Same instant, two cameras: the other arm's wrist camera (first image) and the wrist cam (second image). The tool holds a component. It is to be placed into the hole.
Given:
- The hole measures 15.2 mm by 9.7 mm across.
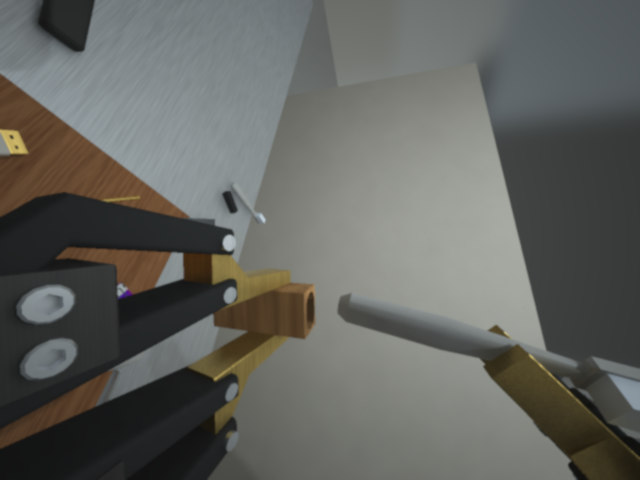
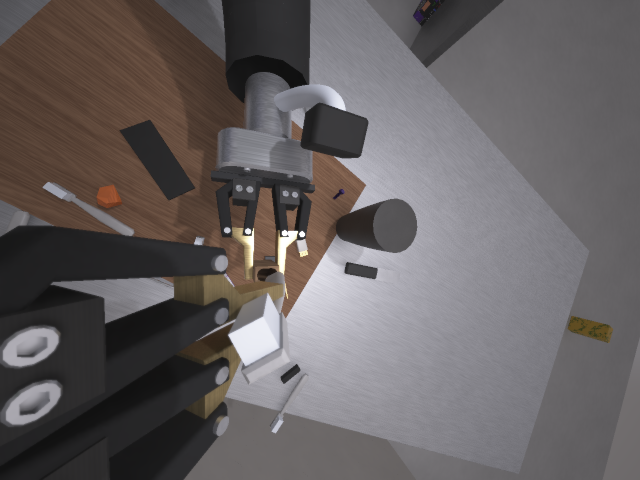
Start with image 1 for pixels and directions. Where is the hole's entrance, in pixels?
[310, 310]

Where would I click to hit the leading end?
[339, 304]

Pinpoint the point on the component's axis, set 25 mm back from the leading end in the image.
[405, 323]

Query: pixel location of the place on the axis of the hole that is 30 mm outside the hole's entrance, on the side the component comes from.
[387, 318]

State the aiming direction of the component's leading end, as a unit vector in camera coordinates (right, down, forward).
[-0.95, -0.20, 0.25]

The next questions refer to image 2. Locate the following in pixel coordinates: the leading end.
[274, 277]

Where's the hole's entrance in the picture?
[267, 274]

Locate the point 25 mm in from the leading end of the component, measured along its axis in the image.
[274, 286]

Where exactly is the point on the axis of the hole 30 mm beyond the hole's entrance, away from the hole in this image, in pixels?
[274, 283]

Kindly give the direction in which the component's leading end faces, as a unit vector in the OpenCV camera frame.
[-0.18, -0.04, 0.98]

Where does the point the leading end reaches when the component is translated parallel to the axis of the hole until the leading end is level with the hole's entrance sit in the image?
[272, 274]

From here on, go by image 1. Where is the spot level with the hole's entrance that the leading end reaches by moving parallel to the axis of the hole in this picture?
[310, 302]

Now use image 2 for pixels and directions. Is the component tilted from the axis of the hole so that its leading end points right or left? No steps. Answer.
Right

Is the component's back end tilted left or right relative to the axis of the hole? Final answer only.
Left

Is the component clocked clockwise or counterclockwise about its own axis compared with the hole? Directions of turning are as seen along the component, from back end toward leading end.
Counterclockwise

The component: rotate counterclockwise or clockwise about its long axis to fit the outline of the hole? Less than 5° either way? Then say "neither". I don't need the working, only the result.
Clockwise

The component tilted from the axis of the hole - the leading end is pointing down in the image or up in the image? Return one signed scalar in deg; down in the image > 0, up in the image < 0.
-1

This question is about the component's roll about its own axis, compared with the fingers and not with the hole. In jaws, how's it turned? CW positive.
-26°

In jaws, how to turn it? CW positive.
+26°

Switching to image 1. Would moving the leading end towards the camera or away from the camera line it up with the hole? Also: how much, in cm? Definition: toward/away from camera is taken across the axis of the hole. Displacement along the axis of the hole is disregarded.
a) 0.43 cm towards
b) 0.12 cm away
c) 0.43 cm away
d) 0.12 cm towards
b

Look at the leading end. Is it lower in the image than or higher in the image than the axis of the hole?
Higher

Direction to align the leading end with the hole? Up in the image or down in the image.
Down
